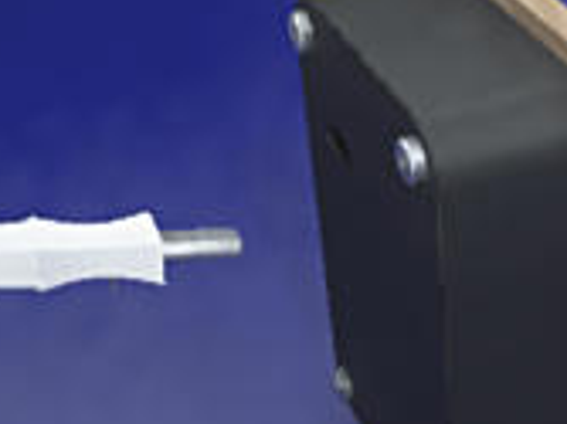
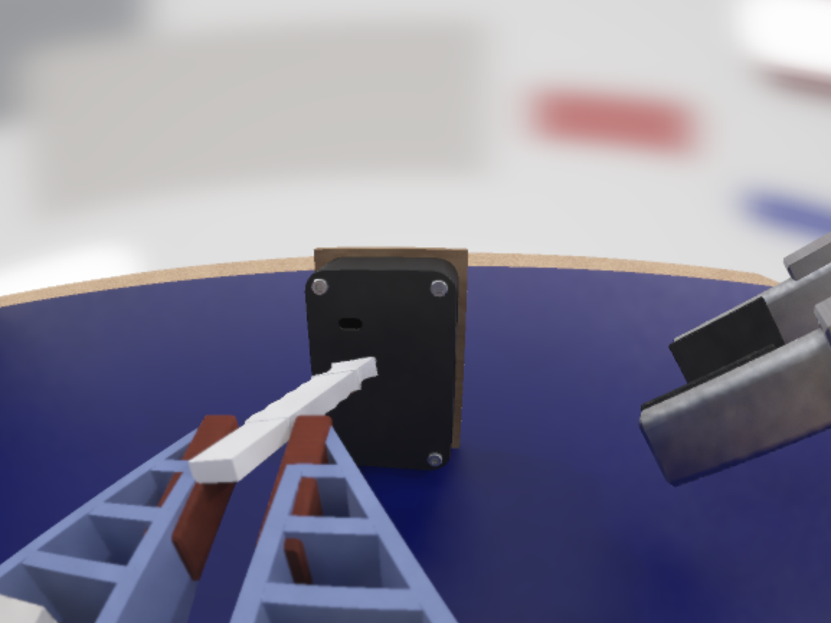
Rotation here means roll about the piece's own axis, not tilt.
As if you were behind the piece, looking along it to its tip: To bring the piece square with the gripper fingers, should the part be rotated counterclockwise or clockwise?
Clockwise
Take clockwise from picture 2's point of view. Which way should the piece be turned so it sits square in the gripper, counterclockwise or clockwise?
Clockwise
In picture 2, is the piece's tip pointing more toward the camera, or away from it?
Away
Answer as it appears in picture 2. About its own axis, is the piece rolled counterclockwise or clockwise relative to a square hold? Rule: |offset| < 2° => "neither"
Counterclockwise
